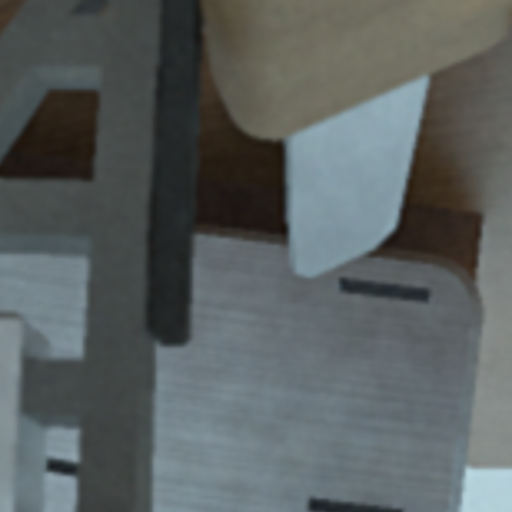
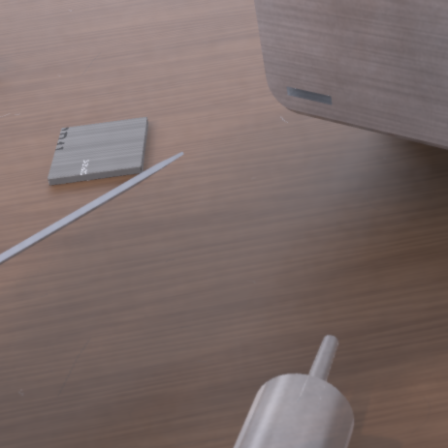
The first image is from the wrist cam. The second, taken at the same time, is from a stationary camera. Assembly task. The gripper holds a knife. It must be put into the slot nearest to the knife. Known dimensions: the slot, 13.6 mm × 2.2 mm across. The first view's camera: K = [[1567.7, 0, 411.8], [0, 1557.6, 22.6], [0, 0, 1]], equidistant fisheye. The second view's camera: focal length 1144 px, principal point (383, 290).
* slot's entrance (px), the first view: (384, 290)
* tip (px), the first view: (341, 261)
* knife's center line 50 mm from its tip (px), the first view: (354, 132)
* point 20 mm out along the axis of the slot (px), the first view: (384, 263)
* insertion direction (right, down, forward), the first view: [-0.02, 0.35, 0.94]
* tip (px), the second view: (173, 159)
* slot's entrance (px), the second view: (309, 95)
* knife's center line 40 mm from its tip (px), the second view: (11, 253)
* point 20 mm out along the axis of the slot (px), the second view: (251, 128)
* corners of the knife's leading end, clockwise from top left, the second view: (164, 164), (182, 151), (183, 154), (165, 166)
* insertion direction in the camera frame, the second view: [0.60, -0.48, 0.64]
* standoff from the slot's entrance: 47.0 mm
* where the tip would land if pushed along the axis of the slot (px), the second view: (320, 75)
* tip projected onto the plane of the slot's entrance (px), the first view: (348, 324)
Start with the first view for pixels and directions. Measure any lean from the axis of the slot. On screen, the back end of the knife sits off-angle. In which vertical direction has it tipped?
Up
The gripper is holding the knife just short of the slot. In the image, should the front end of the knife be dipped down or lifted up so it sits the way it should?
up
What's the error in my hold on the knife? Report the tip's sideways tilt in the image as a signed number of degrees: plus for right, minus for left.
-2°
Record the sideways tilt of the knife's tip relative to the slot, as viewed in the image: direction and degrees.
Left, 2°
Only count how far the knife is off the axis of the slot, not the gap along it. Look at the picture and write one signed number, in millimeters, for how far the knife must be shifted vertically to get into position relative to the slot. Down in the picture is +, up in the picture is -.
-5.2 mm
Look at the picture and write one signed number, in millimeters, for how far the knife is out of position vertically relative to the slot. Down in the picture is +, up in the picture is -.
+5.2 mm
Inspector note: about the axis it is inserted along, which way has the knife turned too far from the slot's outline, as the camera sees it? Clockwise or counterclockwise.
counterclockwise
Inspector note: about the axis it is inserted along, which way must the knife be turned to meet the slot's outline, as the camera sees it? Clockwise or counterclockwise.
clockwise
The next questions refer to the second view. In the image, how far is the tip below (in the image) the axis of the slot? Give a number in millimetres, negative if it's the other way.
-2.6
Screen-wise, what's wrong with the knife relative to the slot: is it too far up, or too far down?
It's too far up on the screen.
